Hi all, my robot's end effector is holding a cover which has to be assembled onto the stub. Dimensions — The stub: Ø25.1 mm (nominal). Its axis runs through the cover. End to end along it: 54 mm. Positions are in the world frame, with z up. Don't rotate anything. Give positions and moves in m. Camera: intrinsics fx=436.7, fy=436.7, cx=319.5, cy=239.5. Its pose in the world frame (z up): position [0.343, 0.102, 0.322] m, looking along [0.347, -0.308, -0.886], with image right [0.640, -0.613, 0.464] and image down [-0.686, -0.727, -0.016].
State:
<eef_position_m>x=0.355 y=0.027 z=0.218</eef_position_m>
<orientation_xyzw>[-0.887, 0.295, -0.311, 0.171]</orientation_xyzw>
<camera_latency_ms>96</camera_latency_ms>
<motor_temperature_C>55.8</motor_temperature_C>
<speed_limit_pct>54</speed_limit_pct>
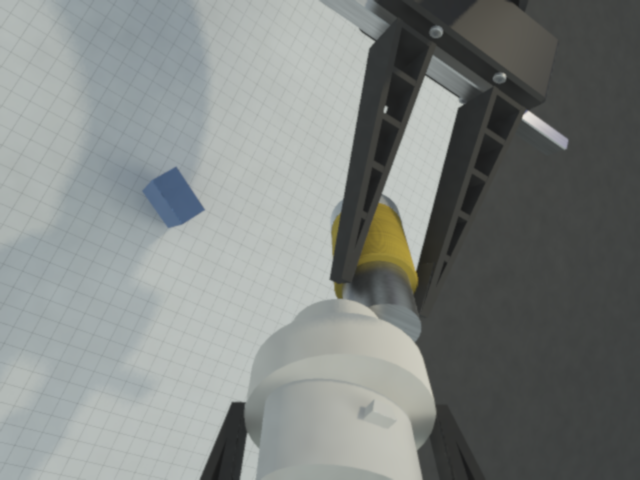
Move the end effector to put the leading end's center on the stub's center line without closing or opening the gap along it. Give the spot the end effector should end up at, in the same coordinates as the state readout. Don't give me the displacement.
x=0.365 y=0.017 z=0.225
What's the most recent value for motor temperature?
55.8 C
